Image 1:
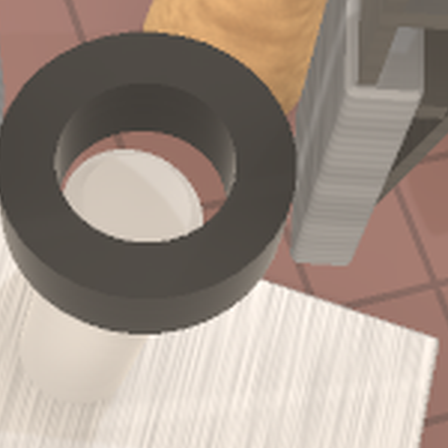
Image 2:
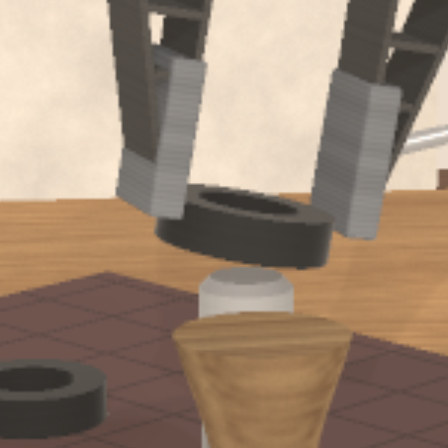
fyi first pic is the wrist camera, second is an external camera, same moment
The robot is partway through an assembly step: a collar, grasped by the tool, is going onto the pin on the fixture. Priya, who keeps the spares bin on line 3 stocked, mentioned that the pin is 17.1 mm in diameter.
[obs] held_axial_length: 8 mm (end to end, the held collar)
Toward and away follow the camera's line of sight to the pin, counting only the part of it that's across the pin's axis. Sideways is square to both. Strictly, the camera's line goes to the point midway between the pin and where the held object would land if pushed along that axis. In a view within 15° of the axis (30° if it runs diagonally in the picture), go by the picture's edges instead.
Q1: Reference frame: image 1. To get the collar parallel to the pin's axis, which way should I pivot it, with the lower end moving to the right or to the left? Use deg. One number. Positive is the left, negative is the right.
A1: 10
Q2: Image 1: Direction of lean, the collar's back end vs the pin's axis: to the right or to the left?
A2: Left
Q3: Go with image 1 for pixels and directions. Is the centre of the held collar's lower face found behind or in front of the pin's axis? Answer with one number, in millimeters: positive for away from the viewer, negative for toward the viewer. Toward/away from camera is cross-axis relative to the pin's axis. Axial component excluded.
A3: -2.6
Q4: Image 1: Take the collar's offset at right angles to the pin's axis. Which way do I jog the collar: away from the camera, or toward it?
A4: away
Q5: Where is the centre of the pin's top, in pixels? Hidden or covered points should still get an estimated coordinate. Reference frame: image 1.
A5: x=136, y=205
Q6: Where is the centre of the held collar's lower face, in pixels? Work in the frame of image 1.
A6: x=142, y=205
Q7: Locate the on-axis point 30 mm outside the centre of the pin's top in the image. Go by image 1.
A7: x=210, y=31
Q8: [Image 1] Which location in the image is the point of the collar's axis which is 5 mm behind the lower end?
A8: x=144, y=179
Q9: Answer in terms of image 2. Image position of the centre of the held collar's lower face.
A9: x=241, y=248
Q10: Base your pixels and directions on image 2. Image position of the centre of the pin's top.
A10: x=246, y=275
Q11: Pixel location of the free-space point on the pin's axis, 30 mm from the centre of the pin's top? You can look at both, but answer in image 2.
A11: x=244, y=111
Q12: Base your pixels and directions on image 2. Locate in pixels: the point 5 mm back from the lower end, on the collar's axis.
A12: x=245, y=221
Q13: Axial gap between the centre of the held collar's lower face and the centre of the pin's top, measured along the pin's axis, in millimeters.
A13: 4.4 mm
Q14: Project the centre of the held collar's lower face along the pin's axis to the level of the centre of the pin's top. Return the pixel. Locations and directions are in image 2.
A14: x=241, y=272
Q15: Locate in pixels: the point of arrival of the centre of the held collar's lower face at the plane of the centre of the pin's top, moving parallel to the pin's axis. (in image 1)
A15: x=133, y=225
